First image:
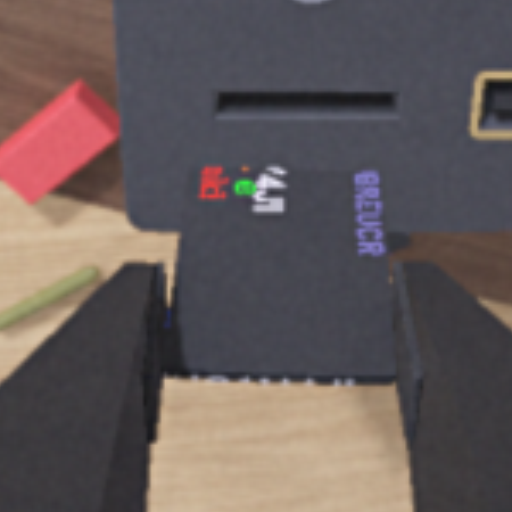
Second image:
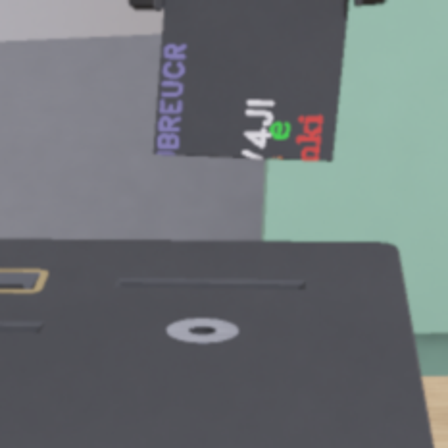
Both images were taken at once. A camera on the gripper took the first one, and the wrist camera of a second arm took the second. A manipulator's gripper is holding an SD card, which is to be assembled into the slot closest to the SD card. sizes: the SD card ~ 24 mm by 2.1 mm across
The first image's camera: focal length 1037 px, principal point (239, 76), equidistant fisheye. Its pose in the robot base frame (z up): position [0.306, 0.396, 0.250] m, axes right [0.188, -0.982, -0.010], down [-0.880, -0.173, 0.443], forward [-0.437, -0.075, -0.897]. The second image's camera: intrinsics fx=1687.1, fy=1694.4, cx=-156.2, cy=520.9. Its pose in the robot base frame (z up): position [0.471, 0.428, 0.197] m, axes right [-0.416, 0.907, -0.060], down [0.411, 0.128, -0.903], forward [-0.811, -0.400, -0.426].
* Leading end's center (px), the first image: (284, 174)
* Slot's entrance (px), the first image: (308, 105)
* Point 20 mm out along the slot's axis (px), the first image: (316, 181)
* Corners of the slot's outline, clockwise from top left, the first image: (217, 94), (399, 94), (397, 116), (217, 116)
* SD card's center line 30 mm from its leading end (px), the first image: (278, 363)
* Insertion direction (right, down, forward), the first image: [0.01, -0.44, 0.90]
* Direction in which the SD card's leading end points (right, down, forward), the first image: [0.05, -0.58, 0.81]
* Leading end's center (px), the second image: (242, 157)
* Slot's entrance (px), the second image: (209, 283)
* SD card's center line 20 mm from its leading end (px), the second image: (255, 4)
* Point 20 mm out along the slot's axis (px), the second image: (214, 142)
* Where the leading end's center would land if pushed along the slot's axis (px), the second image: (236, 283)
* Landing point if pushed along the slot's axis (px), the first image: (281, 107)
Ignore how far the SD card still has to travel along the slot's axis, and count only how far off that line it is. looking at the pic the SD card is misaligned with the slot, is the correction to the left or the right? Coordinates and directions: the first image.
to the right
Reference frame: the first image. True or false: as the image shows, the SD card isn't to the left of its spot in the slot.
False
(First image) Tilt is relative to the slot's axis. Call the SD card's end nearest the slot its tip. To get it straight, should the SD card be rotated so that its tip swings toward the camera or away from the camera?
Away from the camera
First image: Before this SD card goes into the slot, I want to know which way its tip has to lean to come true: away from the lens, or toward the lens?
Away from the lens
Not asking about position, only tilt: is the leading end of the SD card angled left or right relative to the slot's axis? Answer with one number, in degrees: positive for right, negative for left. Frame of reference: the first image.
3
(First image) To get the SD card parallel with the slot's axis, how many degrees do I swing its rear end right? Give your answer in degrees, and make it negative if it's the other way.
3
